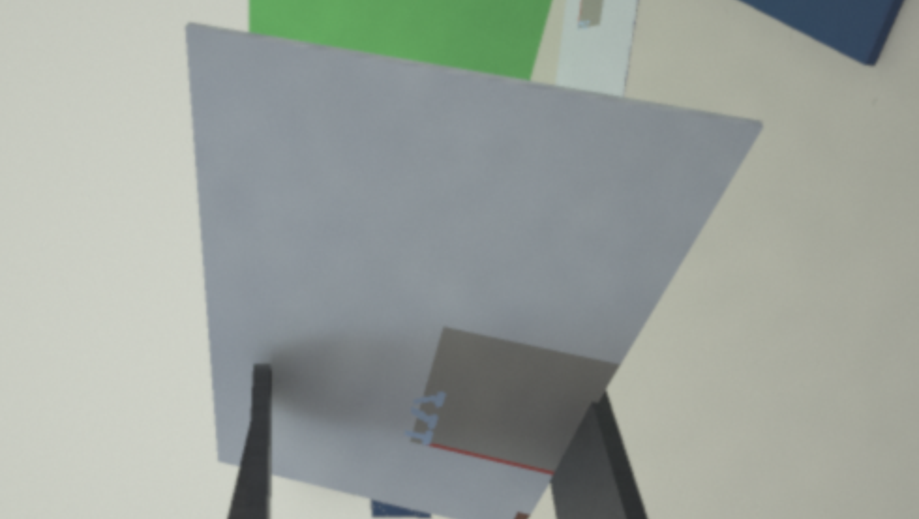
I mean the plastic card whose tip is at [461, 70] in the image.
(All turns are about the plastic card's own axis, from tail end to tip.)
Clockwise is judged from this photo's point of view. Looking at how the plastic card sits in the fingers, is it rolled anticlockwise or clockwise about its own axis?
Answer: Clockwise

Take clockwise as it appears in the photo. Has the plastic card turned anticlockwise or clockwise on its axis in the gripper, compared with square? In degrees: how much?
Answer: Clockwise, 14°

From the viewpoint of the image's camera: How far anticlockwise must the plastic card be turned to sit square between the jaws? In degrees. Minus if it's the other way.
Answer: +14
